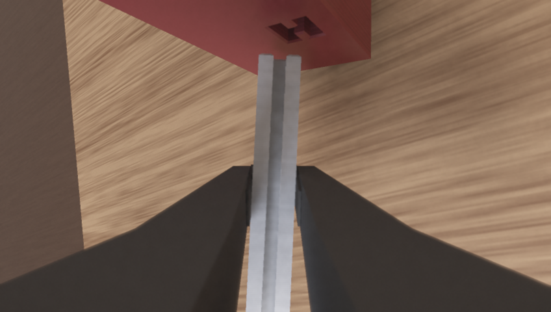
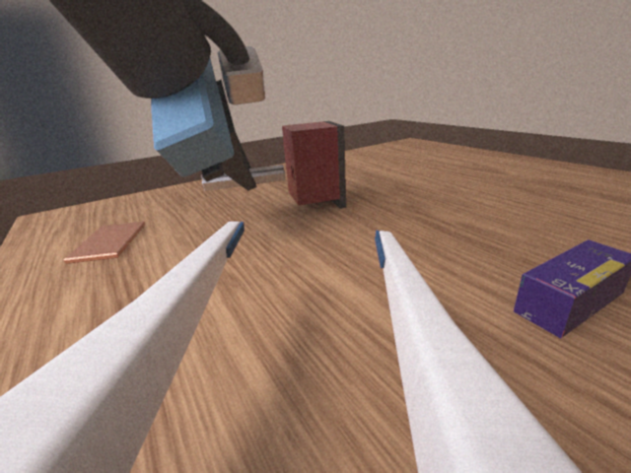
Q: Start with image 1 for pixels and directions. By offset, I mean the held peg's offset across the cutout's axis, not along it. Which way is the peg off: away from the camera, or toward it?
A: away
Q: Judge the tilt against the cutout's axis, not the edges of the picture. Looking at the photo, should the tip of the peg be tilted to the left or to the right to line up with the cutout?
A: To the left.
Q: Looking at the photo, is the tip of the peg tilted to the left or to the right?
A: To the right.
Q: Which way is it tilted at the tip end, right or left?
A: right
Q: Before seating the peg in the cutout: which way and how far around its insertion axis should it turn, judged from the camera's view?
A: counterclockwise 32°
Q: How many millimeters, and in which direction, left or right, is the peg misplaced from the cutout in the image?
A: 3.9 mm, left
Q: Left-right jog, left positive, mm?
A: -3.9 mm
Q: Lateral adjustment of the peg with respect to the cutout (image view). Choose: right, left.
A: Right
